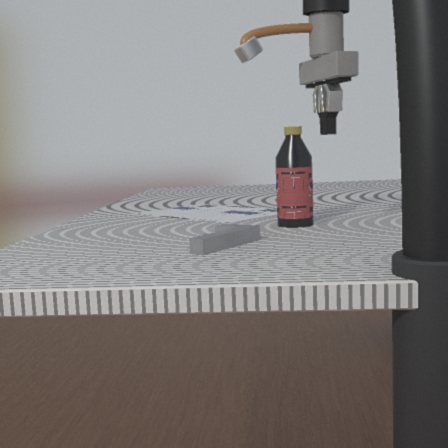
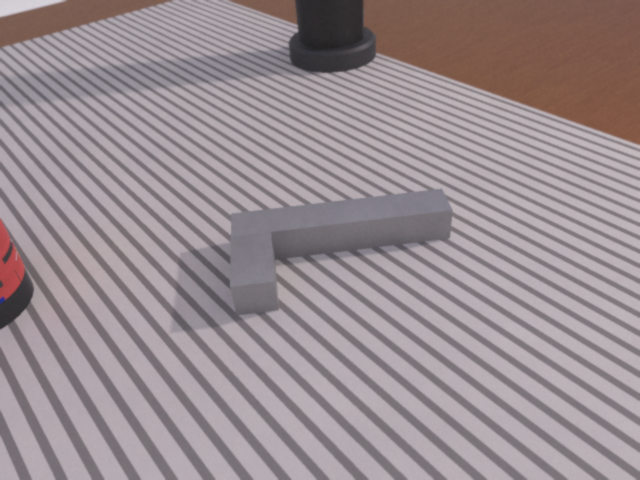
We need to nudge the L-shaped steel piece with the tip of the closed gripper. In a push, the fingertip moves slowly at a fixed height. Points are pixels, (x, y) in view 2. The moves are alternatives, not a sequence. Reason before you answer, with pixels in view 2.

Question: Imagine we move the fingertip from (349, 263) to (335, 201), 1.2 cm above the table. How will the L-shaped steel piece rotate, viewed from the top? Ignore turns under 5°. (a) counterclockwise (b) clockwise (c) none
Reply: Center of mass: (320, 236)
Looking along the push, its line passes 1.3 cm right of the center of mass.
Pushing on the right turns it counterclockwise.
Answer: a

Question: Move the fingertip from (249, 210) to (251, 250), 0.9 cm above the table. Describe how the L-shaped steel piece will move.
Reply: Center of mass: (320, 236)
Looking along the push, its line passes 4.2 cm right of the center of mass.
Pushing on the right turns it counterclockwise.
Answer: It slides, and turns counterclockwise by about 25° (seen from above).

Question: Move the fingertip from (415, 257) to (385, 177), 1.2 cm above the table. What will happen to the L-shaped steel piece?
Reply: Center of mass: (320, 236)
Looking along the push, its line passes 5.0 cm right of the center of mass.
Pushing on the right turns it counterclockwise.
Answer: It slides, and turns counterclockwise by about 40° (seen from above).
